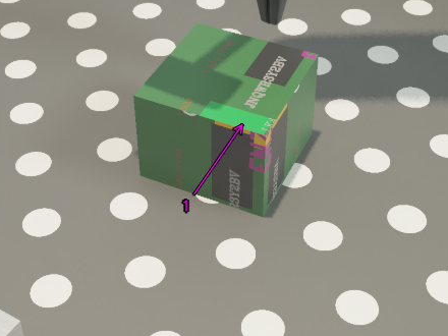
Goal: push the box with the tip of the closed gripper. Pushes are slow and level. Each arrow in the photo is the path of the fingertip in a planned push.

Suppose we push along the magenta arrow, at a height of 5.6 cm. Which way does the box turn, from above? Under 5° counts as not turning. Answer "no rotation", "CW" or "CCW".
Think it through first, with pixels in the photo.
The push goes from [194, 194] to [242, 125].
In the photo, it goes mostly up.
The center of mass is at [228, 115]. Projected to the push's height, it's at [228, 87].
The push's line passes right of the center of mass.
Pushing up, right of the center of mass, turns it counterclockwise.
Answer: CCW
